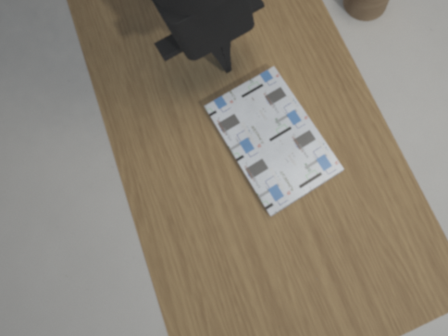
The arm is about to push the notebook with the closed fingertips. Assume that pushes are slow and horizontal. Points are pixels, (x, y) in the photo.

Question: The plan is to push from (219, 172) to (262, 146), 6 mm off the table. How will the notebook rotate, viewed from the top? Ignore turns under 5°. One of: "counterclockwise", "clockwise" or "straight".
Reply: straight
